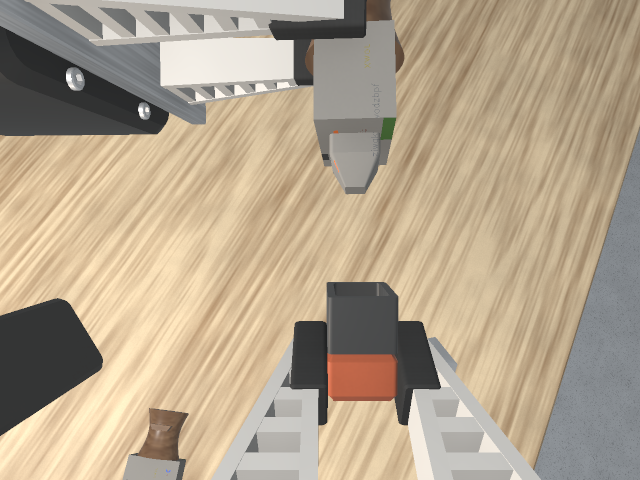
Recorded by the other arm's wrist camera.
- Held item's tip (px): [355, 190]
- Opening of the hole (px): [359, 289]
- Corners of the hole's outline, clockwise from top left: [333, 283], [379, 283], [390, 296], [335, 296]
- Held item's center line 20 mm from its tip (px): [354, 114]
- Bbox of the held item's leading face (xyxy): [344, 186, 365, 194]
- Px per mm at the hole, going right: 4.2
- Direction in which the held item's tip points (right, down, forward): [0.00, 0.99, -0.14]
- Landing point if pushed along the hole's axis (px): [354, 285]
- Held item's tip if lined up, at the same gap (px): [359, 189]
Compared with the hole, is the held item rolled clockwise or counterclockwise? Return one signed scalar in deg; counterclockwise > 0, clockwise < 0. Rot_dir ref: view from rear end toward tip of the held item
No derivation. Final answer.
-5
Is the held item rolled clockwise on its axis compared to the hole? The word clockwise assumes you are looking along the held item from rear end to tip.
Yes
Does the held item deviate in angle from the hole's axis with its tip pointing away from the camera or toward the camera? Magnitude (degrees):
Toward, 12°
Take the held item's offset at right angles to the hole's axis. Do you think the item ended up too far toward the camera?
No
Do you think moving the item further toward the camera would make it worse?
No
